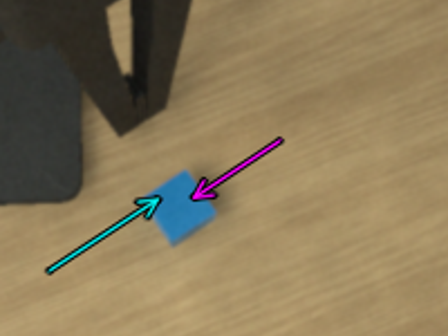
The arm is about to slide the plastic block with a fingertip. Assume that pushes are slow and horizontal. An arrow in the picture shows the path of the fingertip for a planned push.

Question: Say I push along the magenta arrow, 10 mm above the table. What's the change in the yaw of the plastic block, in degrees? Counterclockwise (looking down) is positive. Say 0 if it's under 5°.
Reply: 0
